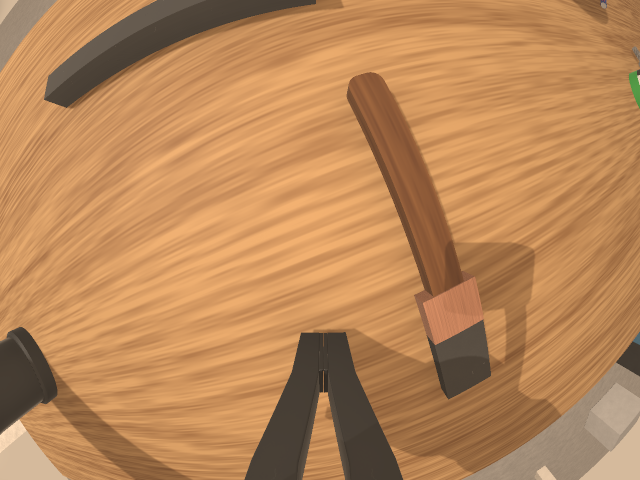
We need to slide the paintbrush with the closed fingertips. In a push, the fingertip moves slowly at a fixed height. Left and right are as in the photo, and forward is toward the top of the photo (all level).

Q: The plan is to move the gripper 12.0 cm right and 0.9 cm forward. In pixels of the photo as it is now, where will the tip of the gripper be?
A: [520, 311]

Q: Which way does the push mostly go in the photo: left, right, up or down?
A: right

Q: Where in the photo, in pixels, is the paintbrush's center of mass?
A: [439, 270]

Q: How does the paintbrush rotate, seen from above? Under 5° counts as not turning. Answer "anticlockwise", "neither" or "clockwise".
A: anticlockwise

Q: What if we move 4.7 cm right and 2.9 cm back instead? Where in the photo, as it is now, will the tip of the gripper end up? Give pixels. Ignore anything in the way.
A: [406, 384]
